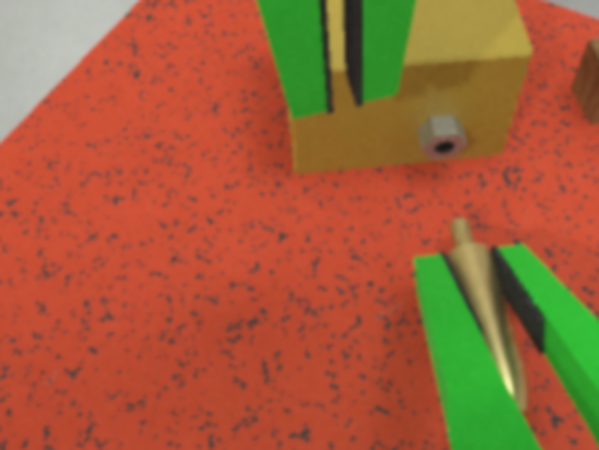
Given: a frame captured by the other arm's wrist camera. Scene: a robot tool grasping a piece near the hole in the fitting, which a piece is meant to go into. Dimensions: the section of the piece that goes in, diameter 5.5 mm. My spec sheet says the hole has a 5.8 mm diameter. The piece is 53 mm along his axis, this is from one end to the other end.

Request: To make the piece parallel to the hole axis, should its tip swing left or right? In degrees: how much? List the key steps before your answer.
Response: Tip at [458, 222]
30 mm back along its center line: [486, 324]
If it were straight, that would be at [483, 331]
The difference has a component of 3.8 px right
At about 4.21 px/mm, that's 3.8 / 4.21 = 0.9 mm
Its rear end leans asin(0.9 / 30) = 2° that way, so its tip points left
Answer: 2° right
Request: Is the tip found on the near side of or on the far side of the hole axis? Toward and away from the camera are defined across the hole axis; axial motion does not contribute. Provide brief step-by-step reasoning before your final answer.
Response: Tip at [458, 222], hole at [444, 147]
Gap along the axis ≈ 20.4 mm
Pushed straight in, it lands at [443, 158]
Its miss has a component of 10.5 px to the far side
Scale that way ≈ 1.97 px/mm
Offset = 10.5 / 1.97 = 5.3 mm
Answer: Far side
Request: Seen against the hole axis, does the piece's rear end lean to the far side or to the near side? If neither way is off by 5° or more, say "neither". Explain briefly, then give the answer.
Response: Tip at [458, 222]
30 mm back along its center line: [486, 324]
If it were straight, that would be at [483, 331]
The difference has a component of 5.4 px to the near side
At about 1.55 px/mm, that's 5.4 / 1.55 = 3.5 mm
Its rear end leans asin(3.5 / 30) = 7° that way, so its tip points to the far side
Answer: Near side
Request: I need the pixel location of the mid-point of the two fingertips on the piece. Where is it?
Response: [468, 263]
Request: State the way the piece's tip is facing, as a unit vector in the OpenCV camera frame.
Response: [-0.14, -0.69, 0.71]
